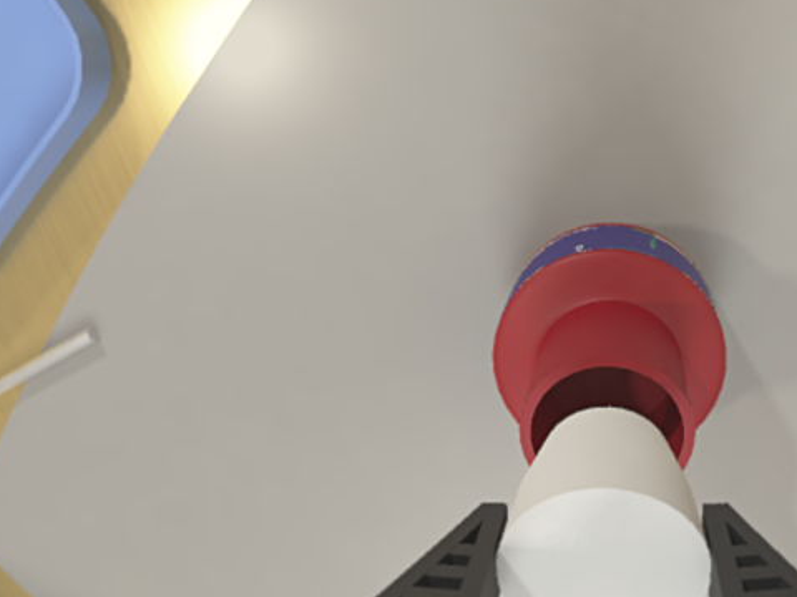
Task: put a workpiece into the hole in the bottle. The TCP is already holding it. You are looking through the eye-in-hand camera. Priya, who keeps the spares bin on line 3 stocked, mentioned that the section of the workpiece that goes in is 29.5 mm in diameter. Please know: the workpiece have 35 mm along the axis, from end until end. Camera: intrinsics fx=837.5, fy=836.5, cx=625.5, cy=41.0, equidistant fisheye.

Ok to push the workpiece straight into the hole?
Yes. It's lined up and straight, so push it straight in.
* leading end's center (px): [606, 463]
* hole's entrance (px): [607, 435]
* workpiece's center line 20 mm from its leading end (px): [604, 520]
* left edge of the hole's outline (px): [530, 431]
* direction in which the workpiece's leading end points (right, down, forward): [-0.01, 0.00, 1.00]
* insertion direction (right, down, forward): [-0.01, 0.01, 1.00]
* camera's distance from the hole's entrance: 17.0 cm
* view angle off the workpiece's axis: 29 degrees
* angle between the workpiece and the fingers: 1 degree
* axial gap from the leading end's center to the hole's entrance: 11.9 mm
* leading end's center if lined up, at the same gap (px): [606, 463]
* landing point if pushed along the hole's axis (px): [607, 435]
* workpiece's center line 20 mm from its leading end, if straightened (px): [604, 519]
